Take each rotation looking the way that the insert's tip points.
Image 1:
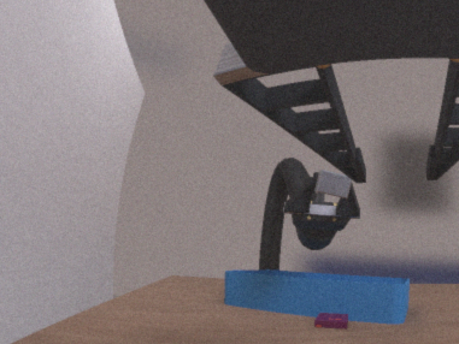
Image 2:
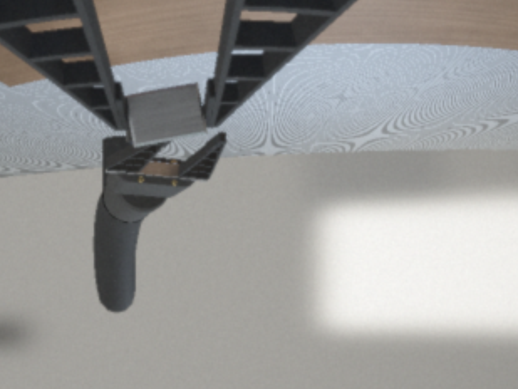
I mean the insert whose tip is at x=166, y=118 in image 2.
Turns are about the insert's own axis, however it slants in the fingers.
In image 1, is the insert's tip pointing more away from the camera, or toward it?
toward
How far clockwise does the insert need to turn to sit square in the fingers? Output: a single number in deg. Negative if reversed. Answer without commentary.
8
